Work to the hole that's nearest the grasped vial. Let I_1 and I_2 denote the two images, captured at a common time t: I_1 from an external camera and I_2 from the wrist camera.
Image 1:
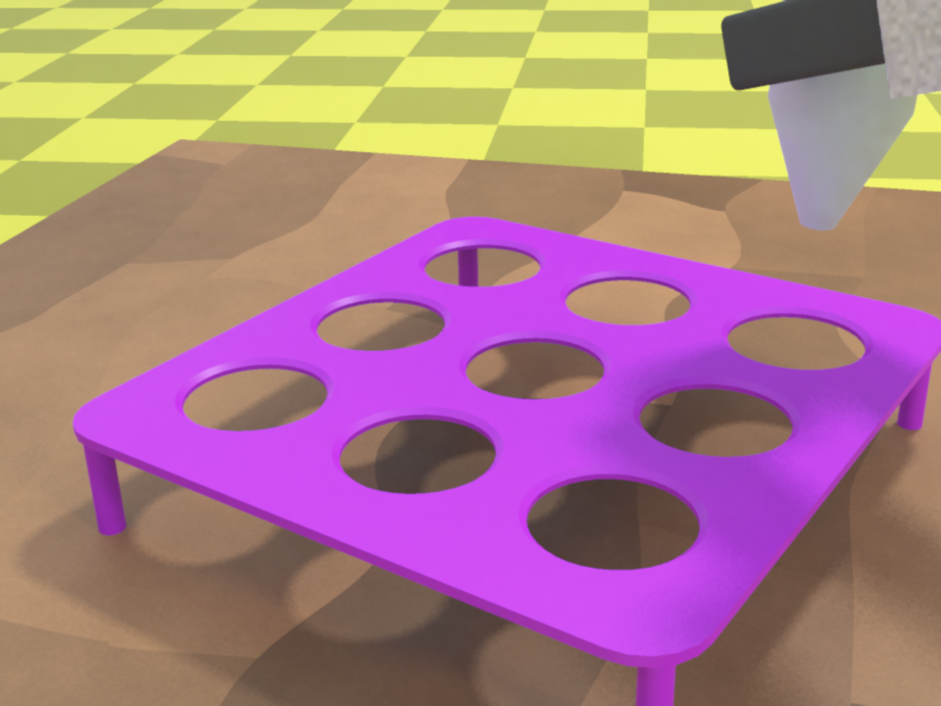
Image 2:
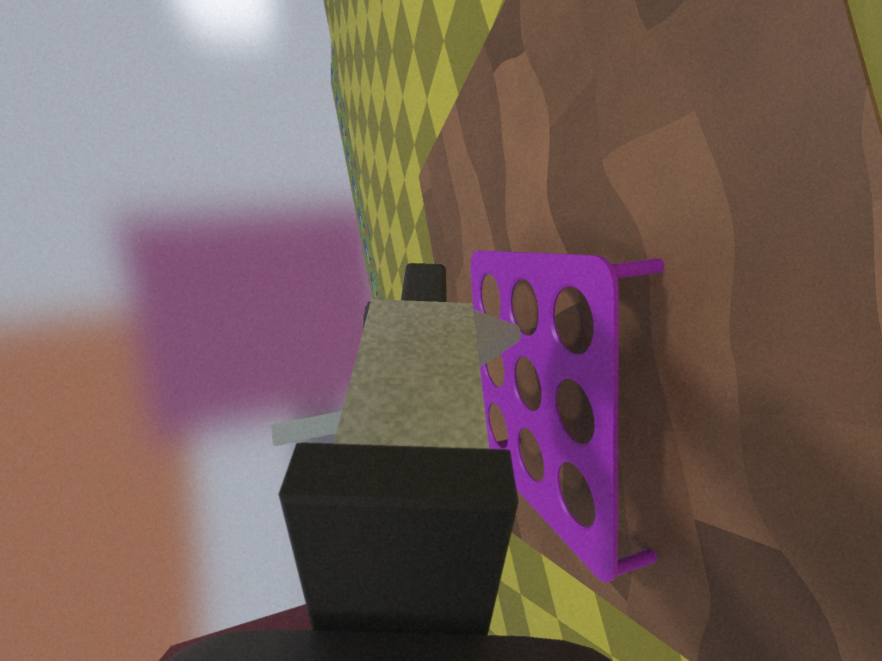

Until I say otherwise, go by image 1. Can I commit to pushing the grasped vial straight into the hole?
No. Swing the grasped vial's back end 4.2 degrees to the left, pivoting on its leading end. Move the grasped vial 0.2 cm to the left and 0.1 cm further from the camera. Then slide it straight in.

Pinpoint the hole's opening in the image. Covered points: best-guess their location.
[796, 336]

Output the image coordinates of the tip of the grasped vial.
[817, 224]

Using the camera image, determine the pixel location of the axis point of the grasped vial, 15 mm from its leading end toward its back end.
[832, 145]

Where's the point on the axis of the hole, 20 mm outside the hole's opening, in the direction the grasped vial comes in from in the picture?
[806, 240]

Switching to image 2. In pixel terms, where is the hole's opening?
[569, 321]

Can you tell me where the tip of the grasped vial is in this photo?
[516, 333]

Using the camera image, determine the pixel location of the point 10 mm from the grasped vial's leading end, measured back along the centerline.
[491, 336]

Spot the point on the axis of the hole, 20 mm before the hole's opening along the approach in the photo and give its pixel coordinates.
[522, 328]

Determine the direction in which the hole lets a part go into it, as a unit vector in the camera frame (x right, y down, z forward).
[0.95, -0.14, 0.28]

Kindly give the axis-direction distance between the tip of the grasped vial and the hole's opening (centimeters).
2.4

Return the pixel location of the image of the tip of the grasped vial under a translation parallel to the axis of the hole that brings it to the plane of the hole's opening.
[573, 324]

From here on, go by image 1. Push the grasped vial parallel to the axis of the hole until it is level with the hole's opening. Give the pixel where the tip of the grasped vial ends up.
[805, 340]
